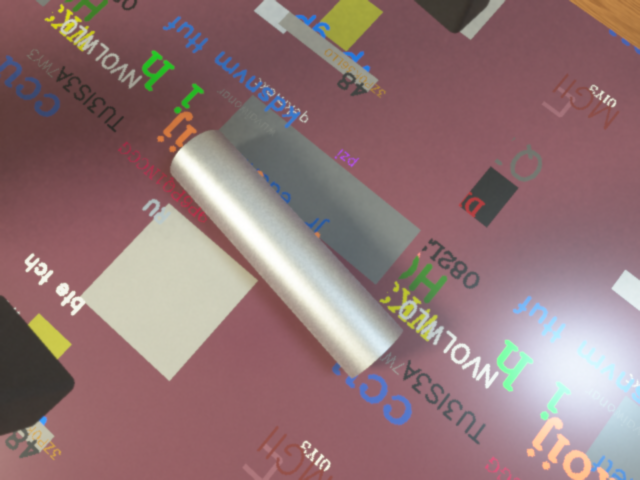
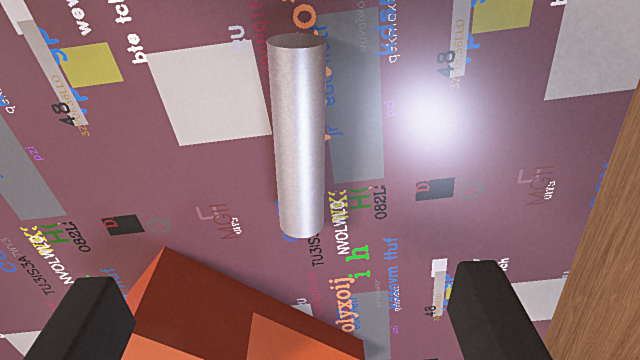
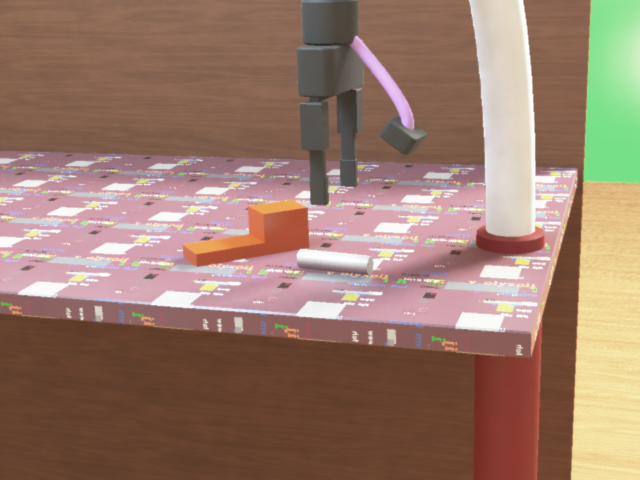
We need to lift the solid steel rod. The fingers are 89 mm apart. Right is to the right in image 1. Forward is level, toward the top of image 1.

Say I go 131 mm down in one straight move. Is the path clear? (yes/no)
no
